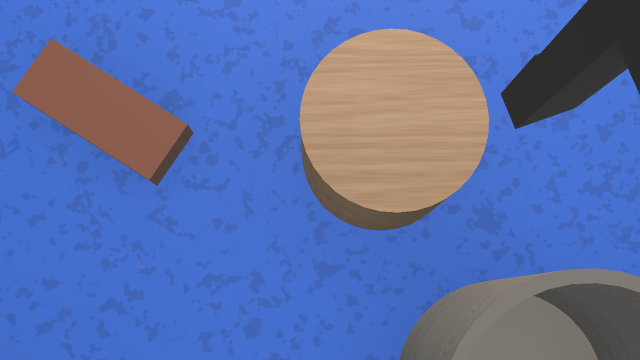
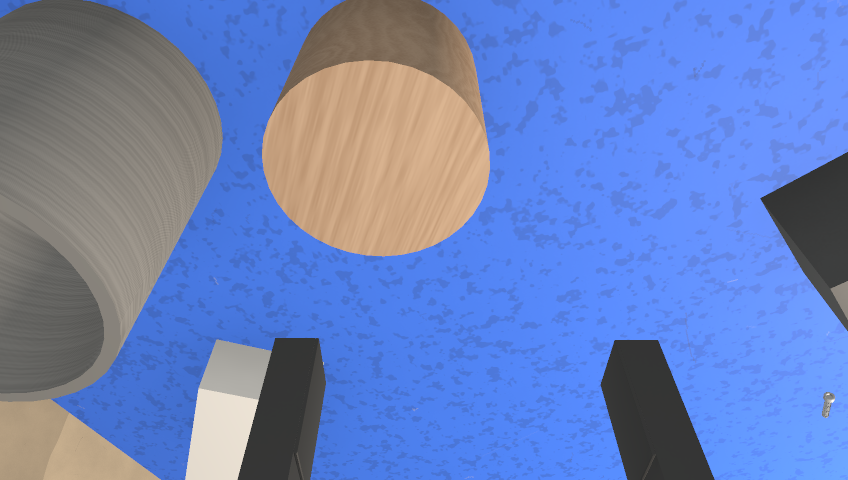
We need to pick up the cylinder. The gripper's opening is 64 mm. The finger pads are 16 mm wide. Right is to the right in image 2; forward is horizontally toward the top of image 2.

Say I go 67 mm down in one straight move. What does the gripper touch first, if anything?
The cylinder
